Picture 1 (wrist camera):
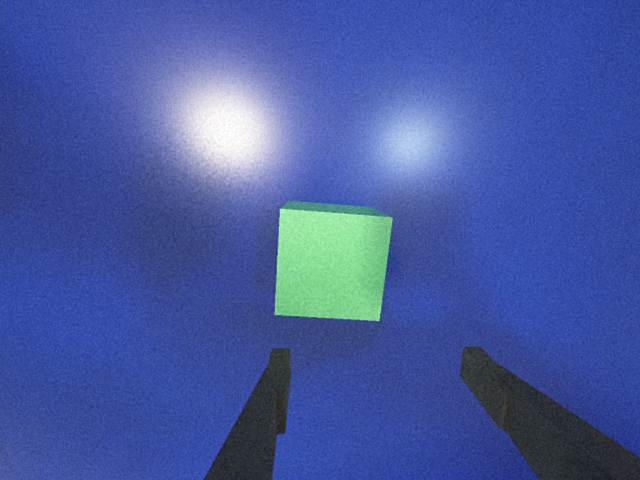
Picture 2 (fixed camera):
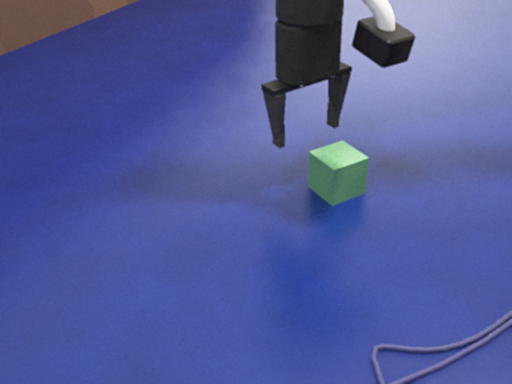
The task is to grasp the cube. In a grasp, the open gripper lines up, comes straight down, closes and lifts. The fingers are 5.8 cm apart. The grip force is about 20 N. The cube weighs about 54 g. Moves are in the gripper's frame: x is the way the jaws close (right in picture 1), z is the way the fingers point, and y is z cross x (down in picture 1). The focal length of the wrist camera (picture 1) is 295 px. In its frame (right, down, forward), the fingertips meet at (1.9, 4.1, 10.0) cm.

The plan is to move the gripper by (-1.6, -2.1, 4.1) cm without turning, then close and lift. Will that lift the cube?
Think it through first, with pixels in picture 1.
Open fingertips: (260, 266) and (386, 266)
Their height above the table: 1.0 cm
Way in: clear.
The fingers overlap it by 2.9 cm from their tips.
Width at the pads: 3.9 cm
Once gripped, the pads press on it head-on.
Weight: about 54 g
Center of mass: (328, 253), 0.8 cm horizontally from the middle of where it's gripped
The pads can hold that.
Answer: Yes

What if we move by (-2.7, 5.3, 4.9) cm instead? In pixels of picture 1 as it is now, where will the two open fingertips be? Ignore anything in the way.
(247, 397) and (356, 395)

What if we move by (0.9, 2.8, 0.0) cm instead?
(315, 432) and (475, 429)

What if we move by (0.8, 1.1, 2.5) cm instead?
(313, 350) and (446, 349)

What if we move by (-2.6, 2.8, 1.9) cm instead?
(232, 396) and (371, 394)

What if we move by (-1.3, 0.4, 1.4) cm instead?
(258, 349) and (409, 348)

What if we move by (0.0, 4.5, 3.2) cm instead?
(295, 407) and (417, 405)

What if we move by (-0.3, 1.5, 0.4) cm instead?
(282, 394) and (442, 392)
